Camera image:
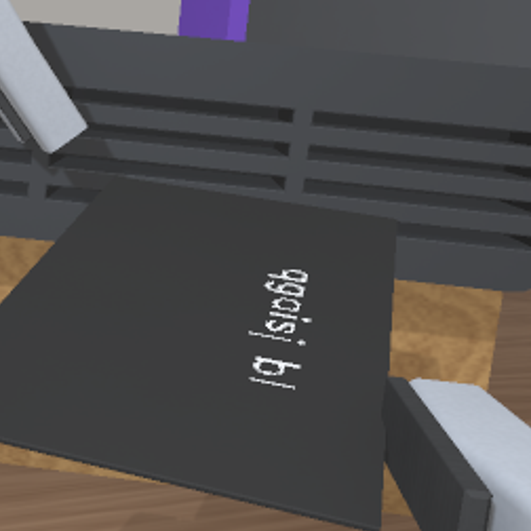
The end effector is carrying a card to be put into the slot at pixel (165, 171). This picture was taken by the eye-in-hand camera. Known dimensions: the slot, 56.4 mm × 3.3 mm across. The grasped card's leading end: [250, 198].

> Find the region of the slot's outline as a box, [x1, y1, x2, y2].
[48, 153, 285, 191]

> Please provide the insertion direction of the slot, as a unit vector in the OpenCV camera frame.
[0.09, -0.13, 0.99]

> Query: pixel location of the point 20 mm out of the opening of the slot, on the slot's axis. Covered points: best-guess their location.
[164, 180]

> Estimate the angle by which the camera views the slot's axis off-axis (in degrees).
5.2°

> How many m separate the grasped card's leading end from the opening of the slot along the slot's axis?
Unclear from nearly end-on: about 0.036 to 0.059 m. A look from the side would settle it.

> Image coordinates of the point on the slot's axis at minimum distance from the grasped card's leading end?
[161, 192]

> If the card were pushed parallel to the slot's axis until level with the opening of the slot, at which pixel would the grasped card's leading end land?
[237, 176]

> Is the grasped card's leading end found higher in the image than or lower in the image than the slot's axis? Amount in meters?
Lower, 0.001 m

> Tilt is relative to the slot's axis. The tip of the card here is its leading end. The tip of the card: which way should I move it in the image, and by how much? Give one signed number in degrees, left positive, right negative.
12.7°

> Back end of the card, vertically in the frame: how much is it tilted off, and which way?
13.6°, down

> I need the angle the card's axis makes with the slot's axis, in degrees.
18.8°
